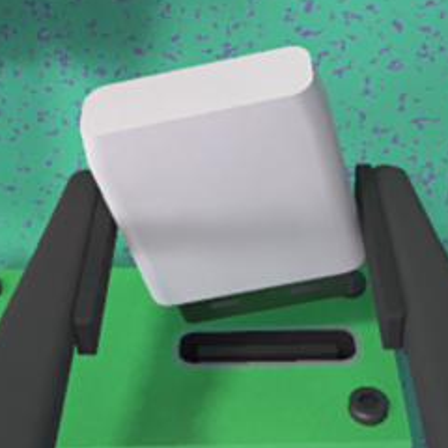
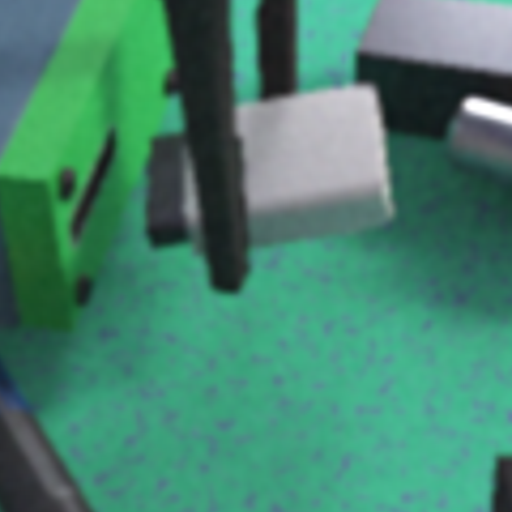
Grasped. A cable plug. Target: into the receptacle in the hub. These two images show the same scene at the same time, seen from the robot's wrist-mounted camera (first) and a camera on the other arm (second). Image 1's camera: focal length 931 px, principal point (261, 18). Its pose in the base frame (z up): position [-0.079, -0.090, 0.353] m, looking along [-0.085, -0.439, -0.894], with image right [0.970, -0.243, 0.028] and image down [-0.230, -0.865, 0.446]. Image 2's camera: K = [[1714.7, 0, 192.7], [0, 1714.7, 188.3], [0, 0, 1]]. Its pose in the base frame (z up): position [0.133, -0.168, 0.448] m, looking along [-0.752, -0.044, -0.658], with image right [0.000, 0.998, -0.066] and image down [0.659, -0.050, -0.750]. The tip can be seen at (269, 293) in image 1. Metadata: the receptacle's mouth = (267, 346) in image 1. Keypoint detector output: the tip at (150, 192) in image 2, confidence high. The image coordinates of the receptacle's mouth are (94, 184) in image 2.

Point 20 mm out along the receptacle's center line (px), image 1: (268, 246)
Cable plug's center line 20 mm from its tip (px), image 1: (237, 206)
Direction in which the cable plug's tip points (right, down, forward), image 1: [0.23, 0.78, 0.58]
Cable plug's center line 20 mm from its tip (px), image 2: (259, 173)
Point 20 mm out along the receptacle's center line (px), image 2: (200, 197)
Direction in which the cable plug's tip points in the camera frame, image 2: [-0.97, 0.16, 0.16]
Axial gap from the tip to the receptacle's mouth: 10.8 mm
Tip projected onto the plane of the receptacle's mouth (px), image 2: (93, 185)
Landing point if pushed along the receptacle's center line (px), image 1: (268, 346)
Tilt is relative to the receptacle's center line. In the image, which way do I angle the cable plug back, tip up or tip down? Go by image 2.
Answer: Tip up
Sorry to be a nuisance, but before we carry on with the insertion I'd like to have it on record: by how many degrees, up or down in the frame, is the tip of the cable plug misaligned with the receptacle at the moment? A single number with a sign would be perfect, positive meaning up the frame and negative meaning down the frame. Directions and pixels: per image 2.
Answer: -16.1°
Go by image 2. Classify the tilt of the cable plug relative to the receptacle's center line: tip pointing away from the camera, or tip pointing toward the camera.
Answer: Toward
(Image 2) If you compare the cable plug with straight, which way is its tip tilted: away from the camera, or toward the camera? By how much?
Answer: Toward the camera, 3.8 degrees
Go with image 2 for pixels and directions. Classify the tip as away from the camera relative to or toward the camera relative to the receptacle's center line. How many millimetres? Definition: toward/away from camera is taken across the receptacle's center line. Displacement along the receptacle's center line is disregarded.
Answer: Toward, 0.2 mm
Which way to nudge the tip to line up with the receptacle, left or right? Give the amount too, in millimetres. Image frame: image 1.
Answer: Left, 0.2 mm
